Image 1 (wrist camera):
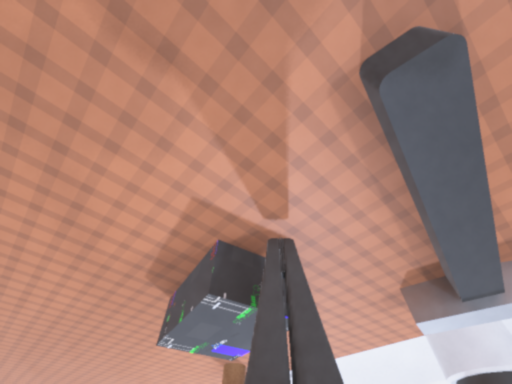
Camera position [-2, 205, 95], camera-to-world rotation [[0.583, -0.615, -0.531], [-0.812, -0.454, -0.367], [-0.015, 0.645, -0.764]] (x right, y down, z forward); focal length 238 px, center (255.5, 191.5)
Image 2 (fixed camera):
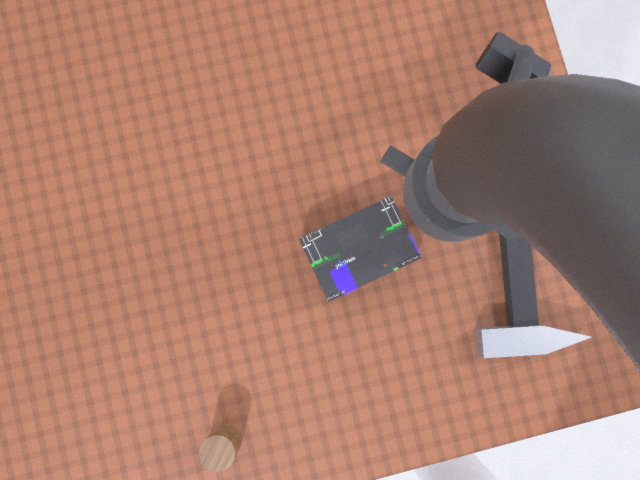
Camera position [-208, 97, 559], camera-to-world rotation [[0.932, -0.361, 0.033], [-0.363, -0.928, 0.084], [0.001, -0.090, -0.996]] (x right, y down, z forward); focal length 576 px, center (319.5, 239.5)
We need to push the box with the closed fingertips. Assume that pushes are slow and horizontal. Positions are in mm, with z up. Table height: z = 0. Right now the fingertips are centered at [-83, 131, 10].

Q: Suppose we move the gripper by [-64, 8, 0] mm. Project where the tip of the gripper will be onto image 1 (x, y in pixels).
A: [213, 283]

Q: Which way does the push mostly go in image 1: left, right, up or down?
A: left

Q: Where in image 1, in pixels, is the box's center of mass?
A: [226, 308]

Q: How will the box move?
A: It slides, and turns counterclockwise by about 25° (seen from above).

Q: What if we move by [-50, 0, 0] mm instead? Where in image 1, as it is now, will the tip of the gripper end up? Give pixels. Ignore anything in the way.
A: [233, 278]

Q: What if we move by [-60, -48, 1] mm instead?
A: [278, 304]

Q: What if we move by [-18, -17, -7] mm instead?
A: [282, 256]

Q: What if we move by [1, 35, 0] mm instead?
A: [228, 213]
